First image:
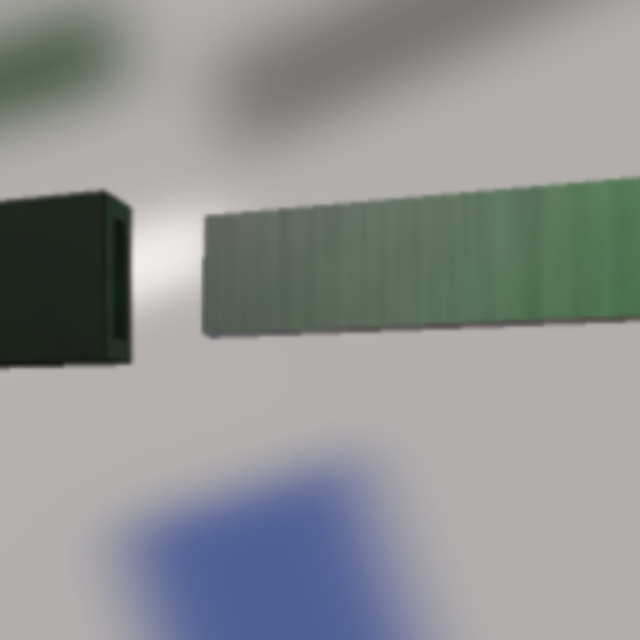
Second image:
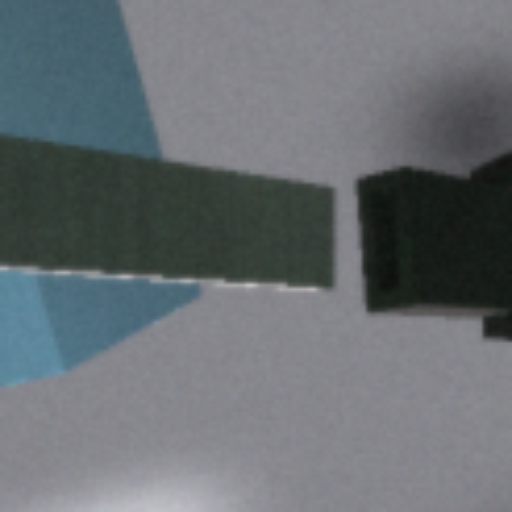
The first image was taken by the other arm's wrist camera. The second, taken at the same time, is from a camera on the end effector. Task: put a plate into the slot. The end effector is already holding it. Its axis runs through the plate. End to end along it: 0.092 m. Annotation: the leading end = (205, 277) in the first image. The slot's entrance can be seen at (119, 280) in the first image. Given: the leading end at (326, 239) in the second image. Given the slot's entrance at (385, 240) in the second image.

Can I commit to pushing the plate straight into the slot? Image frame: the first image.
No. Twist the plate 5° anticlockwise, as seen from its rear end. Move the plate 3 mm toward the viewer. Then guide it straight in.
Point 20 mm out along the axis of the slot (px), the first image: (264, 270)
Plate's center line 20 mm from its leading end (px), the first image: (357, 268)
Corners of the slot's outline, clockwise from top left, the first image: (113, 216), (125, 223), (126, 341), (114, 338)
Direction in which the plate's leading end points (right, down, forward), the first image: [-0.93, 0.00, 0.36]
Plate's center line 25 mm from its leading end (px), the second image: (213, 226)
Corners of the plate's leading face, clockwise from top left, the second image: (316, 190), (336, 187), (336, 289), (316, 290)
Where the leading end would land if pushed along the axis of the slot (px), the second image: (370, 244)
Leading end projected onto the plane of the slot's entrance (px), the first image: (128, 282)
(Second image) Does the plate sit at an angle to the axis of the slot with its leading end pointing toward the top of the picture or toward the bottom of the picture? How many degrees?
0°
